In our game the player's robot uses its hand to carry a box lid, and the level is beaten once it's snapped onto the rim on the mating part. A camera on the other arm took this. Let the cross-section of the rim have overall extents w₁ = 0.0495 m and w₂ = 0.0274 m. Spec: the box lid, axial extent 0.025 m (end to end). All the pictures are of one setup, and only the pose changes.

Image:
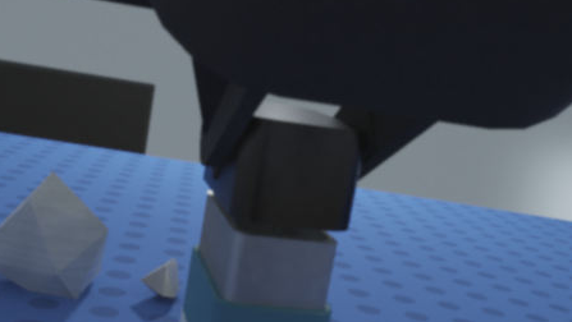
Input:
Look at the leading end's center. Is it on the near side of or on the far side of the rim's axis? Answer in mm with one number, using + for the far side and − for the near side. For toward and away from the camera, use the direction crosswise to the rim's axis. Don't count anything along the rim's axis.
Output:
0
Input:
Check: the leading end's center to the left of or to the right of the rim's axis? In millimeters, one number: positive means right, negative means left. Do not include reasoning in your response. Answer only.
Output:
0
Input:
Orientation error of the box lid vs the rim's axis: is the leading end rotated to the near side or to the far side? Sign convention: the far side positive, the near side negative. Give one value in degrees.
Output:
0
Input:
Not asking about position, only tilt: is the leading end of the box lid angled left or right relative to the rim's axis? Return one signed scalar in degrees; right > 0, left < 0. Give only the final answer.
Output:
0
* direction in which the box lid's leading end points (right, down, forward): [-0.16, 0.97, 0.15]
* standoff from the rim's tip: 4 mm

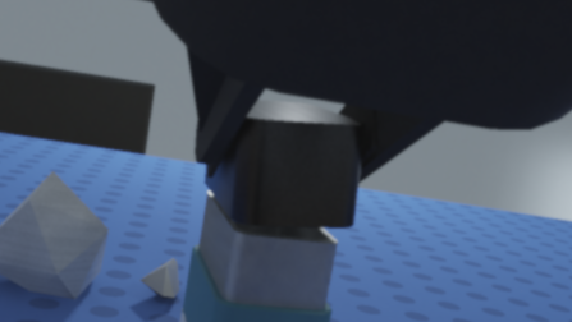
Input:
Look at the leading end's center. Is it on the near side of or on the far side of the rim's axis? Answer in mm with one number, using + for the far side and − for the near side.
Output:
-3
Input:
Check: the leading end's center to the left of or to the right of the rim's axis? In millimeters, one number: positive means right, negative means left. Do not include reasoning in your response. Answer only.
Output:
+1
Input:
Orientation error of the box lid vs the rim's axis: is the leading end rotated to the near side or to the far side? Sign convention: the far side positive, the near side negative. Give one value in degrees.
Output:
+1
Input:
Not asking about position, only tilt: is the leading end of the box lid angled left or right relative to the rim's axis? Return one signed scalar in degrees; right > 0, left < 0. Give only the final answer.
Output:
+4
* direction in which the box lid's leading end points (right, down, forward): [-0.09, 0.98, 0.16]
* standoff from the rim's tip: 4 mm

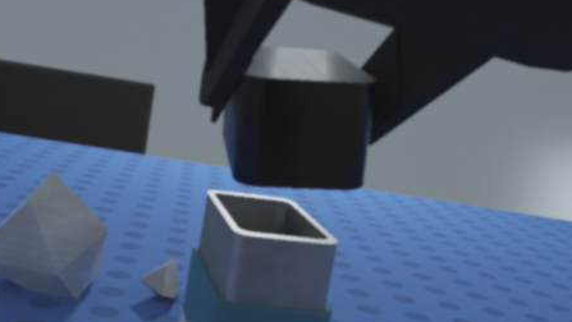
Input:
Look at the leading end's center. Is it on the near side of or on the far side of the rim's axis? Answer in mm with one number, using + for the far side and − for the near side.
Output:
-7
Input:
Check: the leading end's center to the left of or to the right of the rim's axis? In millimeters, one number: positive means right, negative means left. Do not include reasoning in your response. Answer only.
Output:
+2
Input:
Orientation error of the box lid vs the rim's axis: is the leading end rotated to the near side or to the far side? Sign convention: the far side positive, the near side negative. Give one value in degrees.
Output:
+8
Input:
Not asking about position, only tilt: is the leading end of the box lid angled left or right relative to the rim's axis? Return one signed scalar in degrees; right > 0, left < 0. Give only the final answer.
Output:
+5
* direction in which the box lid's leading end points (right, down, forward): [-0.07, 0.96, 0.28]
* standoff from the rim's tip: 18 mm

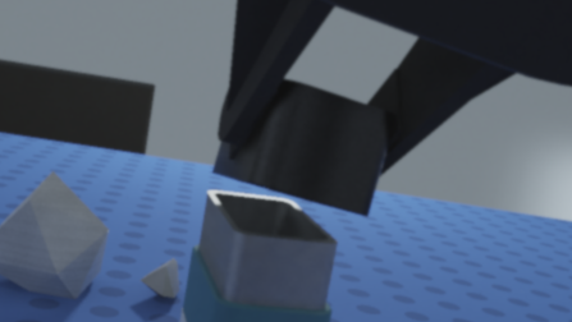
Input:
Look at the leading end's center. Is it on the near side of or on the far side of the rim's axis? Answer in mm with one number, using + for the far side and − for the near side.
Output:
-7
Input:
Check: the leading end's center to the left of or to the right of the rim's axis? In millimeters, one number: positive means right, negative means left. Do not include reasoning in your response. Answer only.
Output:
+3
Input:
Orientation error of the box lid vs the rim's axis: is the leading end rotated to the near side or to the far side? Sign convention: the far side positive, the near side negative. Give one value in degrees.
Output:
-11
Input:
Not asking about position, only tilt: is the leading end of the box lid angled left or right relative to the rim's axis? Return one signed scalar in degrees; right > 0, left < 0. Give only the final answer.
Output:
-6
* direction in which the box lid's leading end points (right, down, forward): [-0.28, 0.96, -0.04]
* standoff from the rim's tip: 8 mm

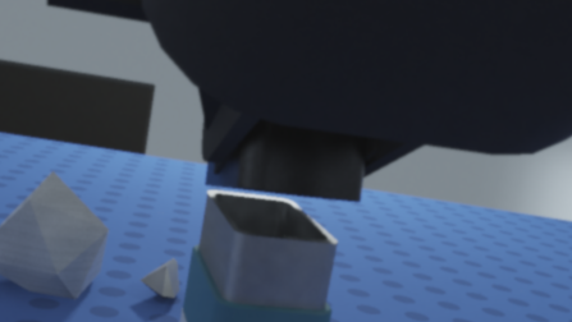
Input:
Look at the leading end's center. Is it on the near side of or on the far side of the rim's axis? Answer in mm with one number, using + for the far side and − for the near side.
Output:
-5
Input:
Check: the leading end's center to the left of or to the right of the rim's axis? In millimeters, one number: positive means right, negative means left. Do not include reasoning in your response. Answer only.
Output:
+1
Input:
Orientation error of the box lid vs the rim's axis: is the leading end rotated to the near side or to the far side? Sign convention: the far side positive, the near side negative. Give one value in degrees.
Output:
-11
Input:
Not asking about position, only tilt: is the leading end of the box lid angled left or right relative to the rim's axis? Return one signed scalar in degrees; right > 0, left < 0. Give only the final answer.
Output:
+3
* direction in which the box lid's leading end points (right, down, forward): [-0.12, 0.99, -0.04]
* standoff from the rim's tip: 7 mm

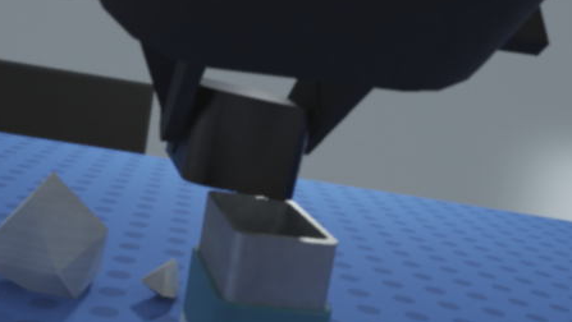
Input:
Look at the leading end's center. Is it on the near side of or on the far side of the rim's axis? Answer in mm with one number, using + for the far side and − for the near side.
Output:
+16
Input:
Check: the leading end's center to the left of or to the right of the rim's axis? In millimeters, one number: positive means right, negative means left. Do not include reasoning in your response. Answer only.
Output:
-14
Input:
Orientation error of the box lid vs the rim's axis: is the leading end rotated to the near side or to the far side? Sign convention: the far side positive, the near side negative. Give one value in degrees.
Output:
-1
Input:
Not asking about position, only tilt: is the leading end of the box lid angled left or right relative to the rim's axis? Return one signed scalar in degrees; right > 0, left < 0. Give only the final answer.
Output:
-4
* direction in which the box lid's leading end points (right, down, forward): [-0.23, 0.96, 0.14]
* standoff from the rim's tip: 7 mm

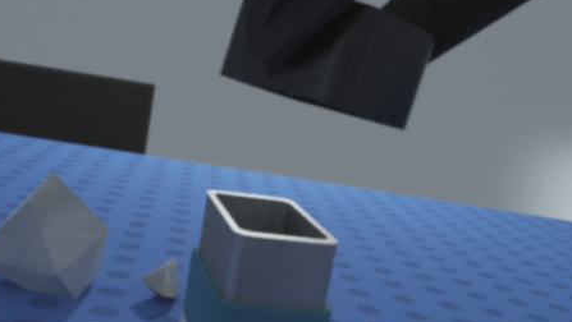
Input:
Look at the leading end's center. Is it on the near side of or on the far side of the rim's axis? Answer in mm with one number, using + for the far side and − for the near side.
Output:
+5
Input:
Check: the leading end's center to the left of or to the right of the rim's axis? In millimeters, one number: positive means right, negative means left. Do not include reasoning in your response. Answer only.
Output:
+6
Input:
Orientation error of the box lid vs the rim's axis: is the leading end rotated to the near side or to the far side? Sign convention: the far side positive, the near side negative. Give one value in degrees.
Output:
-5
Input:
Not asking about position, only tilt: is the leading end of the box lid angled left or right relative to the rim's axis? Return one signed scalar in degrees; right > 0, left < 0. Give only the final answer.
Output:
-8
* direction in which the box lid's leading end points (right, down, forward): [-0.30, 0.95, 0.07]
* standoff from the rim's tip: 32 mm

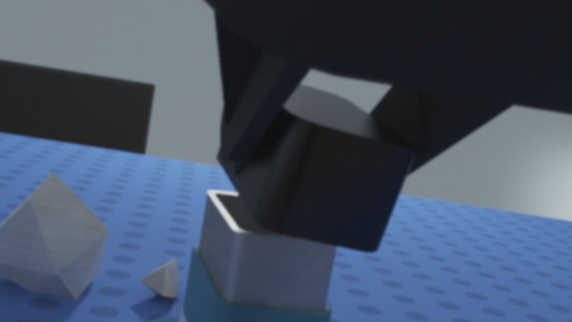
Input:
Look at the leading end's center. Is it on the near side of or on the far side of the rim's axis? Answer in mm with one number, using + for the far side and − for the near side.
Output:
-18
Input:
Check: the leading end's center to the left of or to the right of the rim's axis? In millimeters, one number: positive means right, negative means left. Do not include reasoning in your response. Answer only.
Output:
+5
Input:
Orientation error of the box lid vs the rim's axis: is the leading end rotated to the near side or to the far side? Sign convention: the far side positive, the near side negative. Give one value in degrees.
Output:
+5
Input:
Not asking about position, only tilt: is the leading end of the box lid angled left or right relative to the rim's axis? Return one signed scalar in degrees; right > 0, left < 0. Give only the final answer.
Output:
-9
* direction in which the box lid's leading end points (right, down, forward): [-0.31, 0.92, 0.24]
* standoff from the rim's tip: 9 mm
